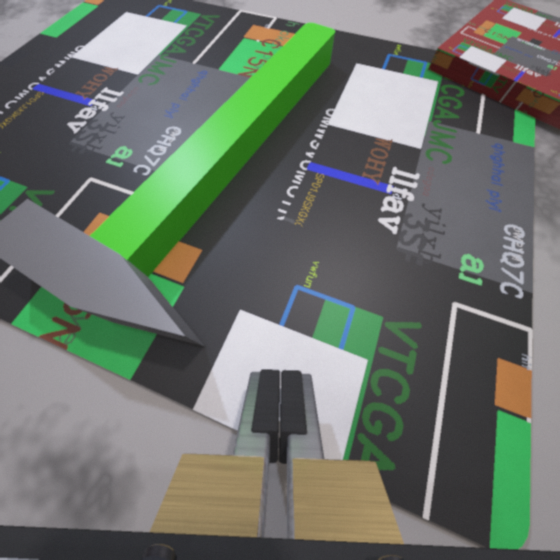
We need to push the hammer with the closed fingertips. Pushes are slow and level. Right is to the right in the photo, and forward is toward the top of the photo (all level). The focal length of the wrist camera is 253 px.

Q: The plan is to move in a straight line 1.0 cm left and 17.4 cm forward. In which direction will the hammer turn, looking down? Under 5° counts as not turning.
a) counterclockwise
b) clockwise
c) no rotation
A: a
